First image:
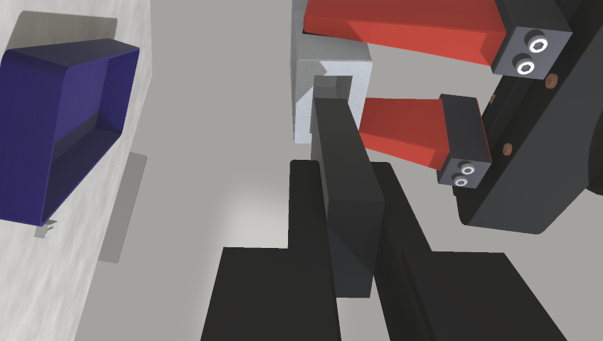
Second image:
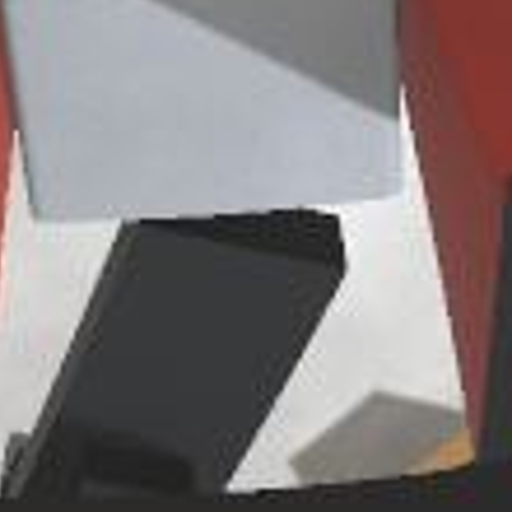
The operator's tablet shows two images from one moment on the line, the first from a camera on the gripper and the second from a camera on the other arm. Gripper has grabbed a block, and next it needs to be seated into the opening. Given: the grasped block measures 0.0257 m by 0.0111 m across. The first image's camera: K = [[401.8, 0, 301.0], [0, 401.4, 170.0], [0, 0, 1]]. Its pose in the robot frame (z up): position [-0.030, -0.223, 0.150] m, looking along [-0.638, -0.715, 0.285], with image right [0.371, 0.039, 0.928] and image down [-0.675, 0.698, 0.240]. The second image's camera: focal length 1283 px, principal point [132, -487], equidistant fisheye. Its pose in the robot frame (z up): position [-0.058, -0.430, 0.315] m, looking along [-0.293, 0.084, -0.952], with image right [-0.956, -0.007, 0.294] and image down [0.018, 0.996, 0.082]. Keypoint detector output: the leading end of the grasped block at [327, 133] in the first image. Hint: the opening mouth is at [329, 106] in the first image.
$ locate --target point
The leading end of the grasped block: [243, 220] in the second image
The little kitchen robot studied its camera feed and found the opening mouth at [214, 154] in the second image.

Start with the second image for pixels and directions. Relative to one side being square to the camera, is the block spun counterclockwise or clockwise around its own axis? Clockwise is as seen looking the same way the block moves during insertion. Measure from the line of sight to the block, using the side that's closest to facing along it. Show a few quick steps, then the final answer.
Across its leading end, its midline runs from [141, 195] to [343, 241]
Square to the camera, that would run from [146, 179] to [342, 259]
So it's rolled about 16° clockwise
Final answer: clockwise
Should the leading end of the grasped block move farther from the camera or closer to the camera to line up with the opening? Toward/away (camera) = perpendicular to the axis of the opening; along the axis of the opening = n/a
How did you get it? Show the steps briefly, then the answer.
The second image: leading end at [243, 220], opening at [214, 154]
The first image: leading end at [327, 133], opening at [329, 106]
Let g be the gap along the axis, d the offset away from the second image's camera, and s the offset to the right in the second image
s ≈ 2.7 mm
In the second image it looks 8.6 mm out along the axis: 0.84 g - 0.54 d + 0.01 s = 8.6
In the first image it looks -2.0 mm across the axis (right is positive): -0.98 d - 0.22 s = -2.0
Solving: g = 11.1 mm, d = 1.4 mm
Final answer: closer
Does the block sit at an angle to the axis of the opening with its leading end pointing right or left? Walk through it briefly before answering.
Leading end at [243, 220]
30 mm back along its center line: [167, 380]
If it were straight, that would be at [257, 393]
The difference has a component of 88.6 px left
At about 7.69 px/mm, that's 88.6 / 7.69 = 11.5 mm
Its tail end leans asin(11.5 / 30) = 23° that way, so its leading end points right
Final answer: right
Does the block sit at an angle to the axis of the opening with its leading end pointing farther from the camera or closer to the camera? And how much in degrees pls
3° closer
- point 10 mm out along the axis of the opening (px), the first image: [332, 125]
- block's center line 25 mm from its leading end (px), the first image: [333, 164]
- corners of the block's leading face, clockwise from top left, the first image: [313, 97], [346, 98], [340, 165], [310, 164]
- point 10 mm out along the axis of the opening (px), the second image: [220, 222]
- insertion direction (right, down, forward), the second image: [-0.10, -0.99, -0.07]
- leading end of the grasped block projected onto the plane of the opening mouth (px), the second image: [238, 146]
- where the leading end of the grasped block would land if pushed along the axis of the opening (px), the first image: [325, 112]
